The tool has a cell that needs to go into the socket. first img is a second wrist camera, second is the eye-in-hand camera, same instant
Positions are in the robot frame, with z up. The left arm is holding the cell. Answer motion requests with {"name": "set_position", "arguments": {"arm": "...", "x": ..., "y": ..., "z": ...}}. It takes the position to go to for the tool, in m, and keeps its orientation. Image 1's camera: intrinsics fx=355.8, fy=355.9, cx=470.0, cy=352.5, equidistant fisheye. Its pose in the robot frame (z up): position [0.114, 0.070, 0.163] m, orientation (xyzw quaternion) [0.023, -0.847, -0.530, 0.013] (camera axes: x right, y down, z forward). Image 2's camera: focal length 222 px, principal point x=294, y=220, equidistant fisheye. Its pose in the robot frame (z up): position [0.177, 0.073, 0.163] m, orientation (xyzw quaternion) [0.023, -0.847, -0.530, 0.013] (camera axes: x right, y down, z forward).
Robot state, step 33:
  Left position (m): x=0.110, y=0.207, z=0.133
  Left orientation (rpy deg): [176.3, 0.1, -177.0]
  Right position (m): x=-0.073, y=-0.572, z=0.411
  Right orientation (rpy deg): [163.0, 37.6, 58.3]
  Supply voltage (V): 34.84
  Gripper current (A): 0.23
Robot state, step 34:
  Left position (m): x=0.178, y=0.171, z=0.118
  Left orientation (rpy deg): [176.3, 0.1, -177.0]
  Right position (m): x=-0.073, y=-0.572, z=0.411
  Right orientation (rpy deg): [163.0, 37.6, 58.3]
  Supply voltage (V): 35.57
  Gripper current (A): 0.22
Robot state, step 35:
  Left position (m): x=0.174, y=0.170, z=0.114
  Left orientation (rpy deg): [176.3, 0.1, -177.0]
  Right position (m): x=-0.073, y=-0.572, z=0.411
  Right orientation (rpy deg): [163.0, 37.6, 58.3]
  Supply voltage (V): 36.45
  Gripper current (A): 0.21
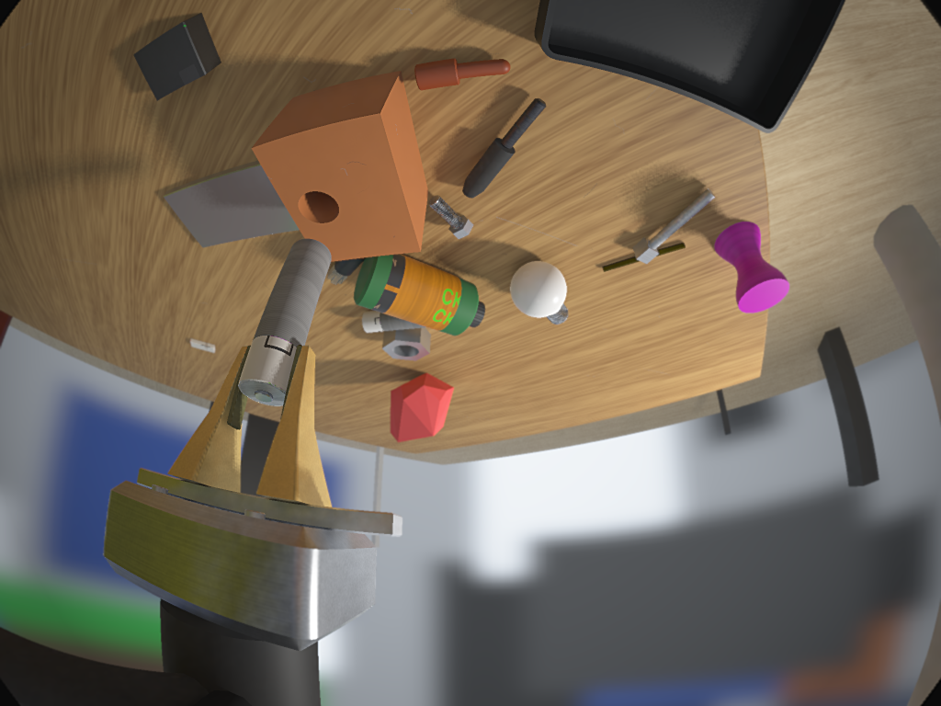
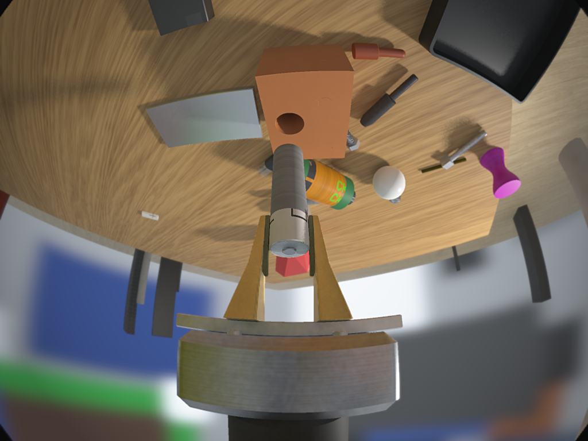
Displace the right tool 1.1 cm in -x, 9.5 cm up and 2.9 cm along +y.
{"name": "set_position", "arguments": {"arm": "right", "x": -0.084, "y": -0.543, "z": 0.506}}
